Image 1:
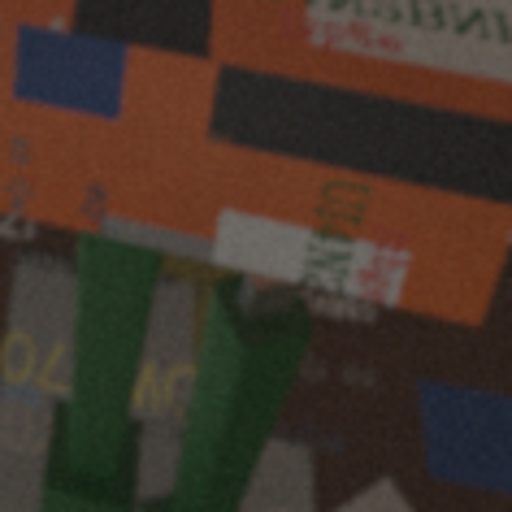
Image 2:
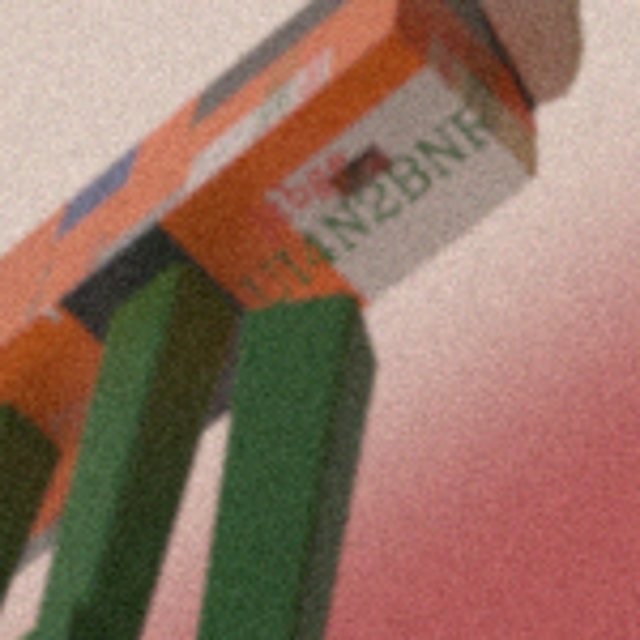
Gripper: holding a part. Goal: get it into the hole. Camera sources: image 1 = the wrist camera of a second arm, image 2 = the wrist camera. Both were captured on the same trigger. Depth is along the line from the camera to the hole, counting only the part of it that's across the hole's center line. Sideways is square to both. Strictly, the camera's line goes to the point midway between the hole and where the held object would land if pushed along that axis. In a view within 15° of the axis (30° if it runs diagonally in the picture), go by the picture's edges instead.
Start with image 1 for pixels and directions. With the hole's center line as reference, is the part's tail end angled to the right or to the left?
left
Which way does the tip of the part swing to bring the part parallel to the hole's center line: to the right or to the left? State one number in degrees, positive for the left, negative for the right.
2.5
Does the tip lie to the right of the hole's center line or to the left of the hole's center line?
left
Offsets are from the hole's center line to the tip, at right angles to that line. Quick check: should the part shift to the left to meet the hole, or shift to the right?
It should shift to the right.
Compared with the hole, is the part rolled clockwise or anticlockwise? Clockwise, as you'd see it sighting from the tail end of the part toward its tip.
clockwise
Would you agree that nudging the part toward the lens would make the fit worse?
No
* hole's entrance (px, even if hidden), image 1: x=347, y=222
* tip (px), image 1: x=272, y=275
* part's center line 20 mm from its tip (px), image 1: x=237, y=392
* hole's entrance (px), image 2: x=359, y=172
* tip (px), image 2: x=318, y=304
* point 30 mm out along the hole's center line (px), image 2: x=328, y=381
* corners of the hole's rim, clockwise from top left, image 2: x=324, y=181, x=374, y=141, x=394, y=162, x=345, y=201
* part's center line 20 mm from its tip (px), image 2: x=288, y=472
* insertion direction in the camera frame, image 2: [0.09, -0.37, 0.92]
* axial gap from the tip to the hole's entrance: 12 mm
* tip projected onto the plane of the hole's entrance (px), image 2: x=331, y=227
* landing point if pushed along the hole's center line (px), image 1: x=291, y=190
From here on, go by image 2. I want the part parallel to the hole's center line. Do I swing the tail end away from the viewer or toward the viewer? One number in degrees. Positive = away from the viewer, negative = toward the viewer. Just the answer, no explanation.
-2.6
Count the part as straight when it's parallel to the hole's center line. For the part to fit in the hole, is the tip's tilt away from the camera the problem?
No
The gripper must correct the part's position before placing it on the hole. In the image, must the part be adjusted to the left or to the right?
To the right
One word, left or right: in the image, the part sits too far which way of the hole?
left
